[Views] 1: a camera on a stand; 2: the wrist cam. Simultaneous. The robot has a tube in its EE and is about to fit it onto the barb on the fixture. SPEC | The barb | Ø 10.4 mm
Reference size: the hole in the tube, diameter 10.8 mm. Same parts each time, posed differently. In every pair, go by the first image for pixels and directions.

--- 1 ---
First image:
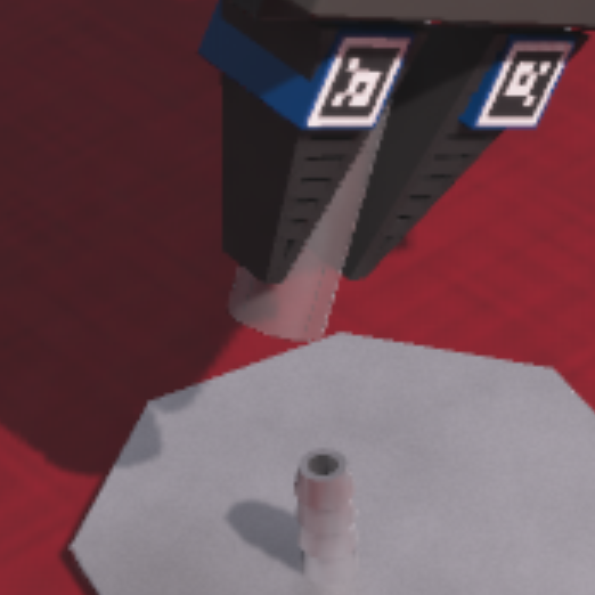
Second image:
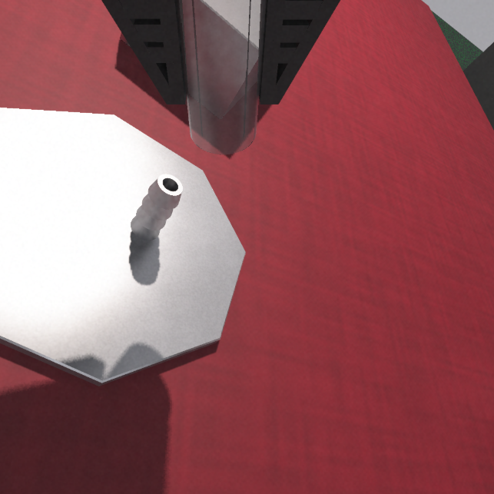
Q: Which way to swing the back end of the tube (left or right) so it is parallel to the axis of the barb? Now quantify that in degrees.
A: left, 19°
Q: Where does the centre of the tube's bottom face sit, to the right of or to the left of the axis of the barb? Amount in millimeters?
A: left, 6.3 mm
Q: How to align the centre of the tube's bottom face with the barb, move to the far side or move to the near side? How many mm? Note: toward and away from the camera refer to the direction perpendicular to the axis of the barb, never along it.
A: near side, 3.2 mm
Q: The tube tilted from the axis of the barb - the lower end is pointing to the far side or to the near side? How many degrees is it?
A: near side, 22°
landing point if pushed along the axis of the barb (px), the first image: (284, 454)
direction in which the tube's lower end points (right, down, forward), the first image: [-0.22, 0.93, 0.29]

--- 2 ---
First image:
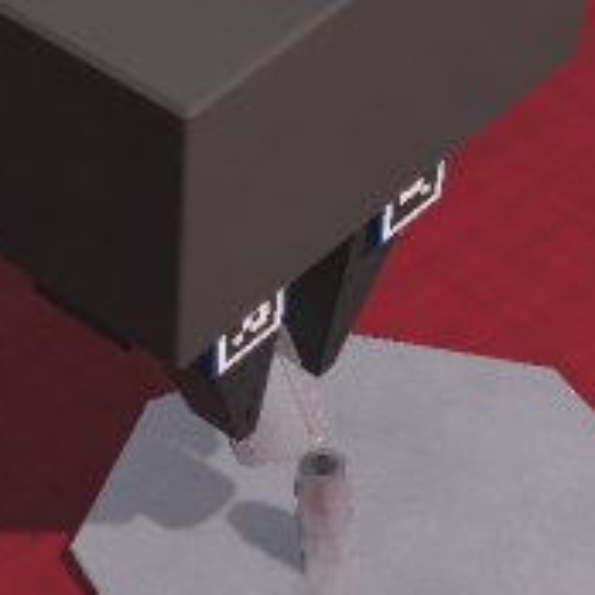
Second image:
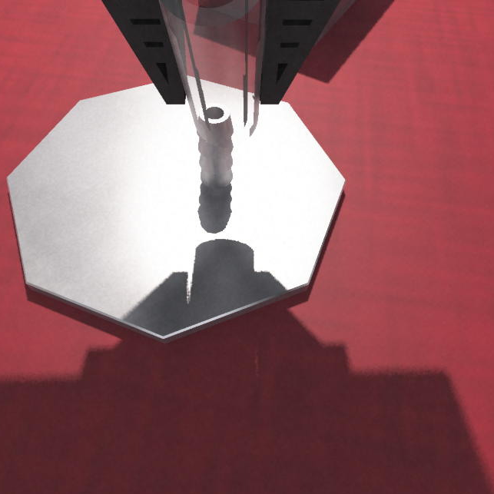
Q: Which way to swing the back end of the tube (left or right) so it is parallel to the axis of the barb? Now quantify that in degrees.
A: right, 17°
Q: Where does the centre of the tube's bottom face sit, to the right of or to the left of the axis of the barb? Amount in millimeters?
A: left, 6.6 mm
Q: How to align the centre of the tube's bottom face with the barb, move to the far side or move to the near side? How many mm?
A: near side, 1.8 mm
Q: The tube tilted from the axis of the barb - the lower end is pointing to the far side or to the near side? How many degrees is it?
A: near side, 21°
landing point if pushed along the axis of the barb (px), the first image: (283, 459)
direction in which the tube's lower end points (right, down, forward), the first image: [0.40, 0.89, 0.20]

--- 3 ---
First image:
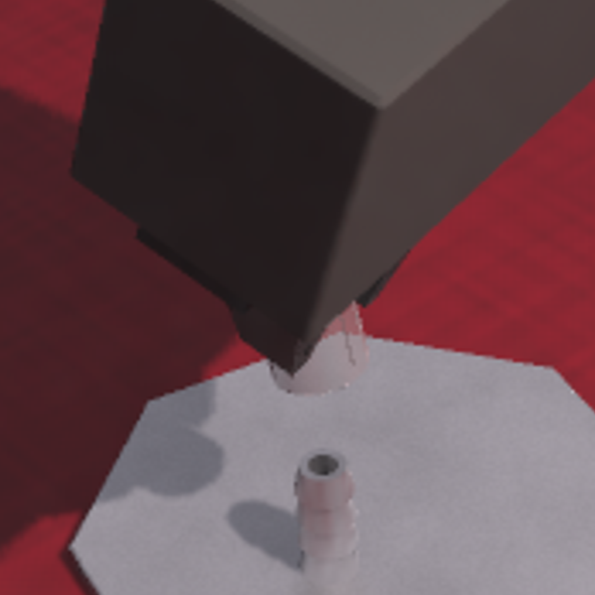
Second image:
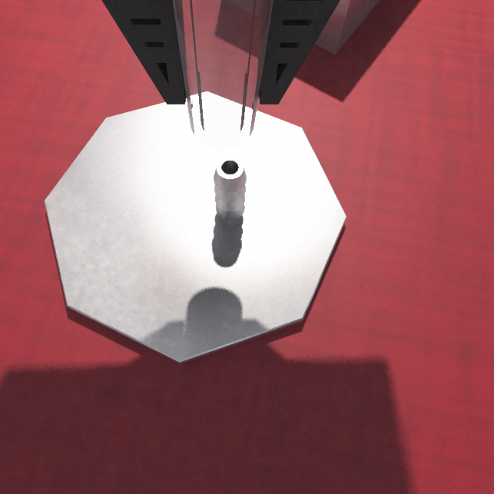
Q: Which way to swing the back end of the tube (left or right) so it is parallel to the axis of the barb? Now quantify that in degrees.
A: right, 9°
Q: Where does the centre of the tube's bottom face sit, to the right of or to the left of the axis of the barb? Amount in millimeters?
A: right, 0.8 mm
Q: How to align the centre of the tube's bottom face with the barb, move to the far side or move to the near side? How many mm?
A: near side, 1.8 mm
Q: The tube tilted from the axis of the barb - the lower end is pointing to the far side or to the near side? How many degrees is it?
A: near side, 6°
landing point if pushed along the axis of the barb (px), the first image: (327, 457)
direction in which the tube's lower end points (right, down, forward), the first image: [0.30, 0.83, 0.47]

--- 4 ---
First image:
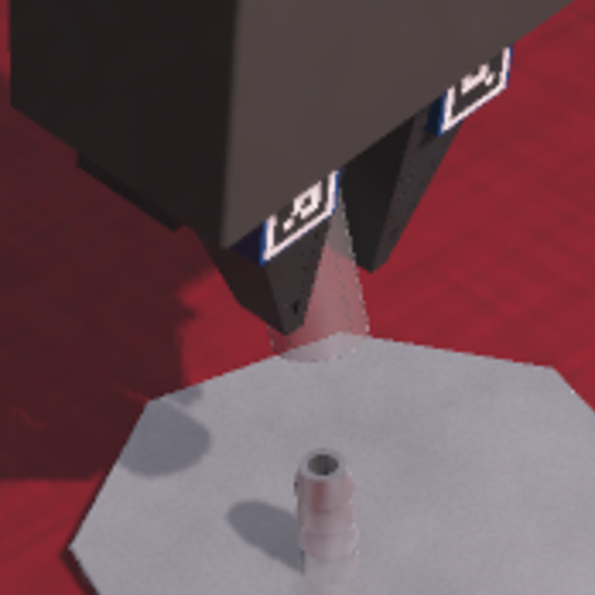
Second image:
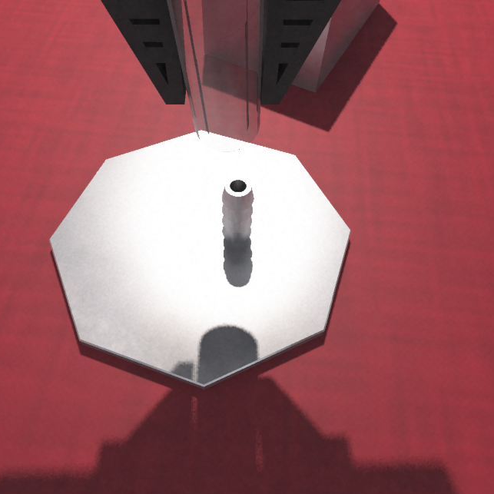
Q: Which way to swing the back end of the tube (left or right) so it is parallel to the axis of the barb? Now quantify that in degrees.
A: right, 8°
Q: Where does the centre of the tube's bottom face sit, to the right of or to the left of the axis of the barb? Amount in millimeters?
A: right, 1.0 mm
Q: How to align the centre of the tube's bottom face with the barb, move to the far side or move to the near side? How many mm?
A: near side, 3.7 mm
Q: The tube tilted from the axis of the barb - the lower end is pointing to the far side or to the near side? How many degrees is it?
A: near side, 12°
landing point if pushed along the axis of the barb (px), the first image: (327, 449)
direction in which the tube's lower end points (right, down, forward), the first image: [0.26, 0.89, 0.38]
